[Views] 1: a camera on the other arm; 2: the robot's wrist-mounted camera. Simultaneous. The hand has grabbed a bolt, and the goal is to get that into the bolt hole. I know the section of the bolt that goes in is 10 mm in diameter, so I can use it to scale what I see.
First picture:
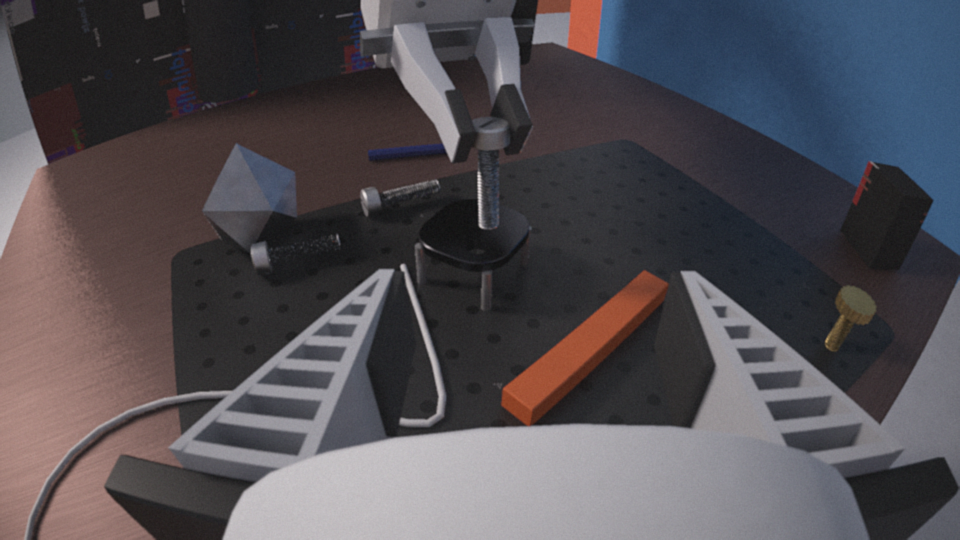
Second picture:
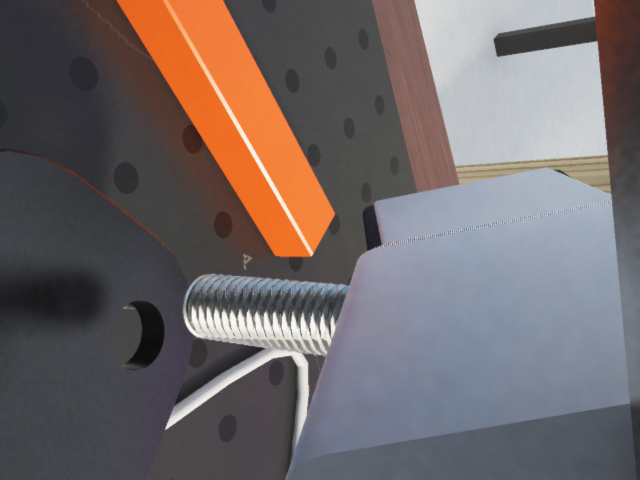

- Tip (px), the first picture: [488, 224]
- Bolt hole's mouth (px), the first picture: [477, 246]
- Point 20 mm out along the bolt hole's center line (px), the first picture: [477, 213]
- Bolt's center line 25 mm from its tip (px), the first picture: [488, 178]
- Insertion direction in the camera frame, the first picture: [-0.02, 0.78, 0.63]
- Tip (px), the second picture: [204, 305]
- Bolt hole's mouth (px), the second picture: [138, 335]
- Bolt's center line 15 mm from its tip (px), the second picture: [279, 314]
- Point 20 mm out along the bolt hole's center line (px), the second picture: [231, 344]
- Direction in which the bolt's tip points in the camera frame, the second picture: [-0.80, -0.02, 0.60]
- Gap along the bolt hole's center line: 14.0 mm
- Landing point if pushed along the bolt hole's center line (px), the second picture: [141, 301]
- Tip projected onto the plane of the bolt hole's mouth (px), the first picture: [487, 247]
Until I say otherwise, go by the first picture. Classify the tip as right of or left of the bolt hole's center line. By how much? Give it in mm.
5.4 mm right
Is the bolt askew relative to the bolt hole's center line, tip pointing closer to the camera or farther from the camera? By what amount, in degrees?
3° closer
